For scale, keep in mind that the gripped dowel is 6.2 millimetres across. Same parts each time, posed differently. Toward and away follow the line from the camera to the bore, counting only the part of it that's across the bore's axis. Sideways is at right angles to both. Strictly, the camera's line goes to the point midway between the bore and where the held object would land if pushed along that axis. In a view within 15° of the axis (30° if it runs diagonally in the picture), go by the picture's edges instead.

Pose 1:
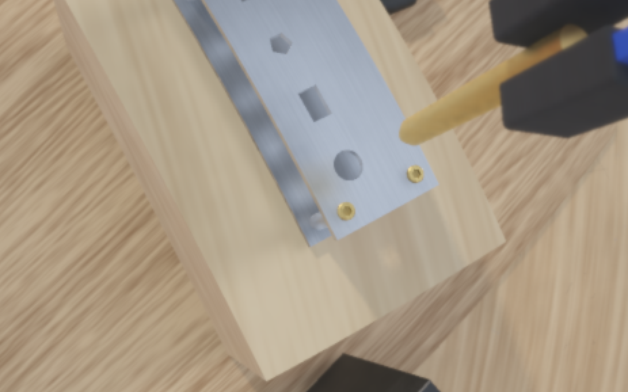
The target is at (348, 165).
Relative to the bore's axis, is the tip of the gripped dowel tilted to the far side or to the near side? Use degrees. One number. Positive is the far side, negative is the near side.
-1.6
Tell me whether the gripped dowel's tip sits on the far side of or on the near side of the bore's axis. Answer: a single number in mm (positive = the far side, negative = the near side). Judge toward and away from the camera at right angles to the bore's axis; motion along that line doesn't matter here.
+4.6
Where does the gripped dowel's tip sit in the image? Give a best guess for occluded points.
(405, 135)

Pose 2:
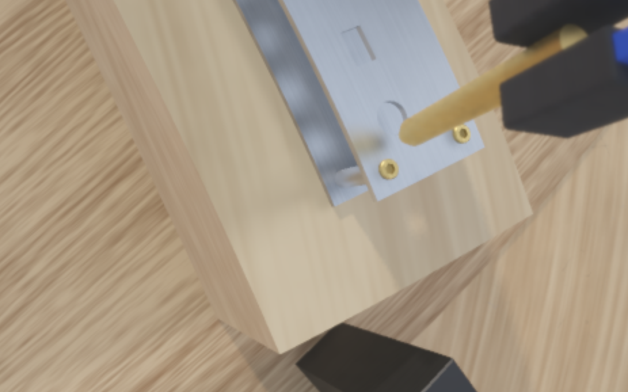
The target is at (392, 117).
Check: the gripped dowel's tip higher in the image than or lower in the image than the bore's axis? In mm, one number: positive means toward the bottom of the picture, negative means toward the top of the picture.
+4.8
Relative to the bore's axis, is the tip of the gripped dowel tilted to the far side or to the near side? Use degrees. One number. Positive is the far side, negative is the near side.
+1.2
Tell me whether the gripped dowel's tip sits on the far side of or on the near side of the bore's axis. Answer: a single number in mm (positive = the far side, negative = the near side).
-1.8
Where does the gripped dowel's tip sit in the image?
(405, 136)

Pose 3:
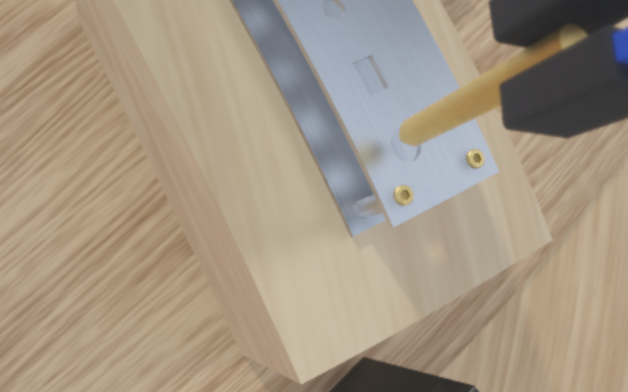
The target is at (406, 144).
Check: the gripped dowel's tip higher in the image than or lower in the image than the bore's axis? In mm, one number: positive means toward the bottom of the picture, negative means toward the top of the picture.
-1.8
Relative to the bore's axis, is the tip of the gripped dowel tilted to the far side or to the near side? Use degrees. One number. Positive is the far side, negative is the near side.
0.0
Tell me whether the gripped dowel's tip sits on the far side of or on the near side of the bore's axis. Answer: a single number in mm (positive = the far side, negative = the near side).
-3.4
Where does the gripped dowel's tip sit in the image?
(405, 136)

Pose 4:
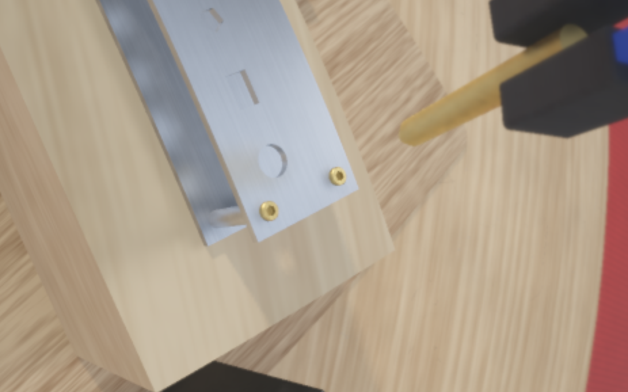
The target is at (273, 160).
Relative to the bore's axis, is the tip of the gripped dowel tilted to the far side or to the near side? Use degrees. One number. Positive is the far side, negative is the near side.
+17.0
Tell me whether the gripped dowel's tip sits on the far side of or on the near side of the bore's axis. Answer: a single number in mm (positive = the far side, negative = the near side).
+19.4
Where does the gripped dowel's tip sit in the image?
(405, 136)

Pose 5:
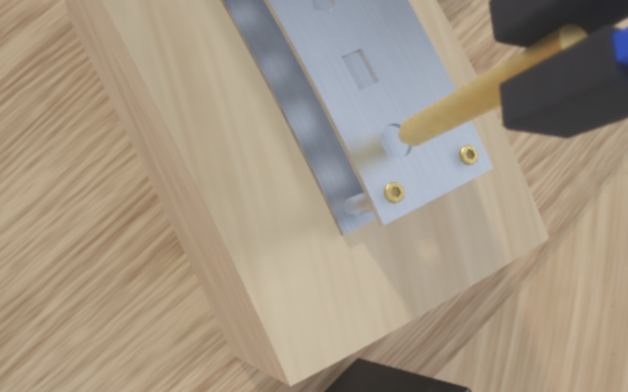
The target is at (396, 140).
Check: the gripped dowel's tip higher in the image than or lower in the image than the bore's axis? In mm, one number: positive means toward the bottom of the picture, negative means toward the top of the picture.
0.0
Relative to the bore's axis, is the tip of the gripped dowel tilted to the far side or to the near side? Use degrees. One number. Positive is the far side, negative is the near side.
0.0
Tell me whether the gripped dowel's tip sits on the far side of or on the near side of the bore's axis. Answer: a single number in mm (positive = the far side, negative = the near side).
0.0
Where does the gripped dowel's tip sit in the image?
(405, 136)

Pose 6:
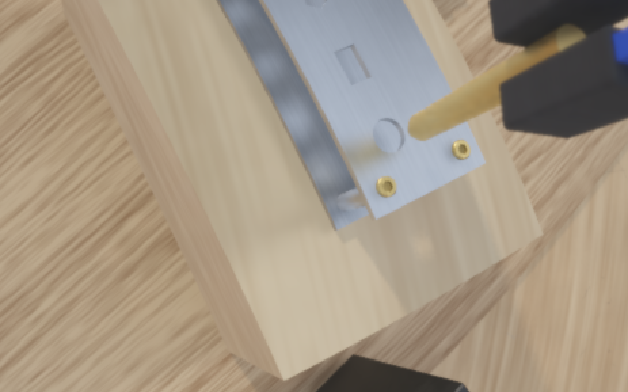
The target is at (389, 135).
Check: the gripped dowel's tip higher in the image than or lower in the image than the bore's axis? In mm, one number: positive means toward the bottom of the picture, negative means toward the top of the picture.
+1.8
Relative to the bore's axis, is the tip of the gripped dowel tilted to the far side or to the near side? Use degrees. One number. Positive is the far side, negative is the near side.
+3.2
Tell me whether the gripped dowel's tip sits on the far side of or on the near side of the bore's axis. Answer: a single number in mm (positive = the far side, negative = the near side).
+3.4
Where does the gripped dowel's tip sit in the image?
(414, 130)

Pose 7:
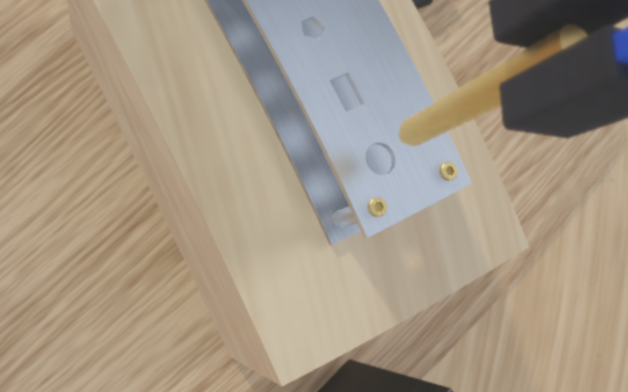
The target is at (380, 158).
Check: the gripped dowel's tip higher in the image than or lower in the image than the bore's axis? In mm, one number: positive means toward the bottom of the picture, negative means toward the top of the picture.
-2.0
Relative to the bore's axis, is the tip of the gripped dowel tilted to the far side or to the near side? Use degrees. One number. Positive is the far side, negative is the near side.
0.0
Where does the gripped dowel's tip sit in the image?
(405, 136)

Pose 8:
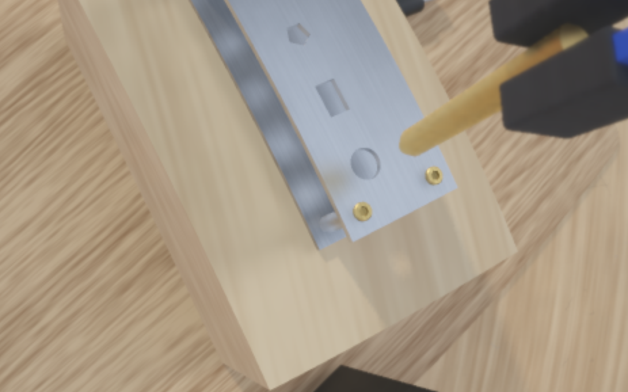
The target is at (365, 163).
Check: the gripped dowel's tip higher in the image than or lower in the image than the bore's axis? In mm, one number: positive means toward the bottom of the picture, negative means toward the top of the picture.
+0.9
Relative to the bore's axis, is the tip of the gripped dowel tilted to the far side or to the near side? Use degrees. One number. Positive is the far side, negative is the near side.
-1.0
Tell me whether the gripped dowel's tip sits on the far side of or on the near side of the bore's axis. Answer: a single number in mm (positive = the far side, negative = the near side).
+1.7
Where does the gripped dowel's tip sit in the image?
(405, 146)
